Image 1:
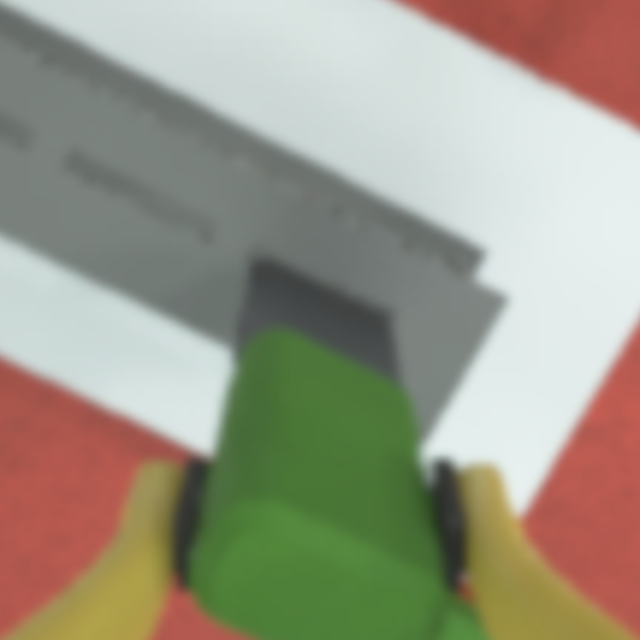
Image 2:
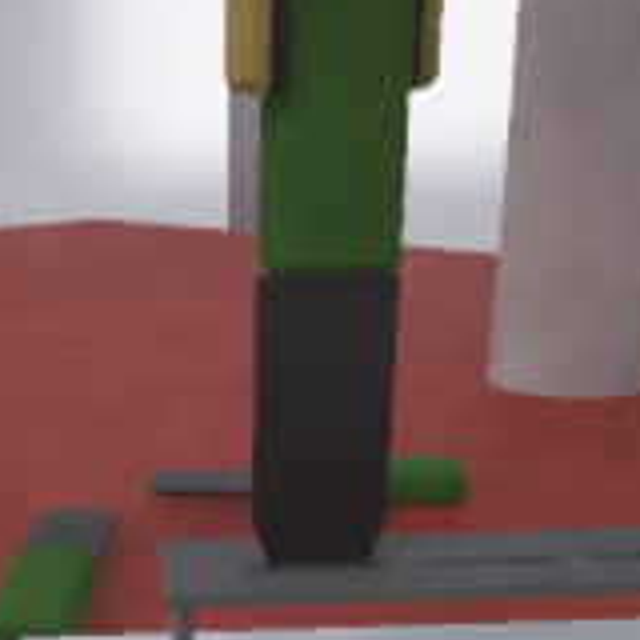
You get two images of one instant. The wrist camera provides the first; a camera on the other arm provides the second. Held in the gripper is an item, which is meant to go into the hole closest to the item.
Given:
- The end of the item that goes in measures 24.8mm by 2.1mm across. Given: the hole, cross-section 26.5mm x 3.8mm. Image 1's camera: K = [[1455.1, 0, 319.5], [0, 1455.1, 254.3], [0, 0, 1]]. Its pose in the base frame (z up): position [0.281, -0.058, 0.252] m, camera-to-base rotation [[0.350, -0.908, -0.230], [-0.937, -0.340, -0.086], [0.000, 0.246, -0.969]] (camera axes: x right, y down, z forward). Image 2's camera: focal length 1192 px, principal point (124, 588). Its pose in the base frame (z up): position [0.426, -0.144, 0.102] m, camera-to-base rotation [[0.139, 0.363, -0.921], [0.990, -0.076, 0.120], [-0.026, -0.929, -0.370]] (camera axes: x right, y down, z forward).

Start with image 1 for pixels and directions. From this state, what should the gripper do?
It's lined up and straight, so slide it straight in.
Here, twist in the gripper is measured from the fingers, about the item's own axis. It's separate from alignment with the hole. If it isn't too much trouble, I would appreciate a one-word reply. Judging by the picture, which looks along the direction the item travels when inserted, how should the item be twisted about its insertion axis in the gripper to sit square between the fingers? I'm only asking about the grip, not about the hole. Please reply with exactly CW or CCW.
CCW
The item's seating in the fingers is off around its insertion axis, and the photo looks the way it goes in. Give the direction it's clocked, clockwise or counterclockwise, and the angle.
clockwise, 27°
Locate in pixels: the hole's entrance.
(320, 286)
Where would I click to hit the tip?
(321, 285)
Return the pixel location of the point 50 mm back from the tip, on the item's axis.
(320, 389)
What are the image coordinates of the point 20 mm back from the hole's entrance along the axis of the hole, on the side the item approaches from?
(320, 321)
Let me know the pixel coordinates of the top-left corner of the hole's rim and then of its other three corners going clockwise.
(254, 240), (397, 312), (386, 331), (243, 260)
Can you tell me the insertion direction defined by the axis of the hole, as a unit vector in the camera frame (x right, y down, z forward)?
[0.00, -0.25, 0.97]
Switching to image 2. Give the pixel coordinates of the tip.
(317, 562)
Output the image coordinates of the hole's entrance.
(316, 566)
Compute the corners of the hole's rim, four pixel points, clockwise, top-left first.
(245, 564), (384, 560), (388, 567), (247, 572)
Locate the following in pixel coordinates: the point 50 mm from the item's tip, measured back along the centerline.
(327, 292)
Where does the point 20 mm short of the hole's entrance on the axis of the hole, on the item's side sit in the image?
(320, 464)
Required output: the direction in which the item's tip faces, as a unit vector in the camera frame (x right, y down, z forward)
[0.03, 0.93, 0.36]
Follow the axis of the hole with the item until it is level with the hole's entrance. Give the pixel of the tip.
(317, 567)
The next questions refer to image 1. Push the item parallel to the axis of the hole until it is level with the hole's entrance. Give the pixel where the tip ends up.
(321, 283)
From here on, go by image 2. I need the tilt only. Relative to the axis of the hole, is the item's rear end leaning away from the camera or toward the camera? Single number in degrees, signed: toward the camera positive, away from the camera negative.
0
